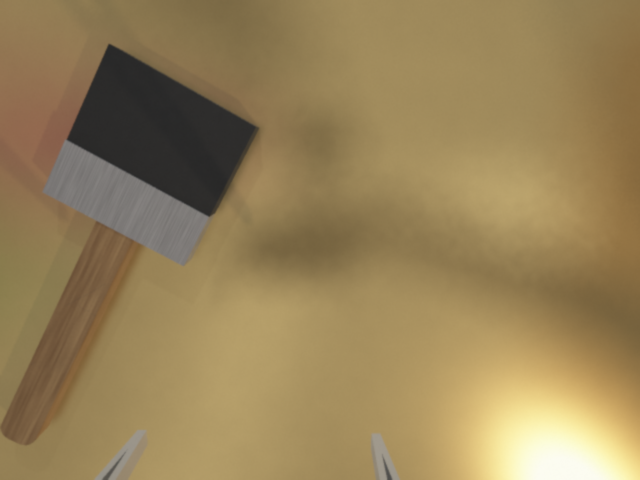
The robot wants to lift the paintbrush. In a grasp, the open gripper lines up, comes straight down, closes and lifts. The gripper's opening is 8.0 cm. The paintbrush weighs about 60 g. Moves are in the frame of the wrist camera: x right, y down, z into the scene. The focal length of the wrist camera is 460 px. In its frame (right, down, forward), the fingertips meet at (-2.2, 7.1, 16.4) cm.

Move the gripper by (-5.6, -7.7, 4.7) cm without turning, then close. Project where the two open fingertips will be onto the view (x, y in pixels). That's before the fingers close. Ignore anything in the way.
(63, 224) and (237, 227)

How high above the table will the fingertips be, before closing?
0.8 cm

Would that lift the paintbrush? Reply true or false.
true
